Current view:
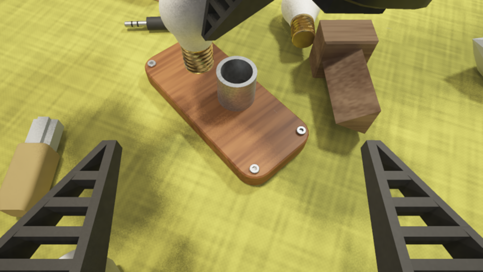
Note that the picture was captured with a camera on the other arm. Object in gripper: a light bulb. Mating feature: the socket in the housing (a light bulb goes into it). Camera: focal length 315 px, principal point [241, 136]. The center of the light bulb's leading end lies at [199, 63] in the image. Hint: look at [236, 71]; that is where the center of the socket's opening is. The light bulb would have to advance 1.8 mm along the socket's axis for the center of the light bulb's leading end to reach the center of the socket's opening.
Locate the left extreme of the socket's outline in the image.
[220, 71]
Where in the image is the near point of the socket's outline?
[237, 83]
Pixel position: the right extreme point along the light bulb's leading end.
[213, 63]
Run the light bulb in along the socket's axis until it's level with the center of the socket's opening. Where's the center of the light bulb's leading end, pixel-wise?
[199, 66]
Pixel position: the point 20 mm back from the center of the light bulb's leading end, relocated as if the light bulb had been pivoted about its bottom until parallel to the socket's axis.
[194, 29]
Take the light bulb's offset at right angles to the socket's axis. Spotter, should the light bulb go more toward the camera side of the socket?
Yes
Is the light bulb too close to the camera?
No.
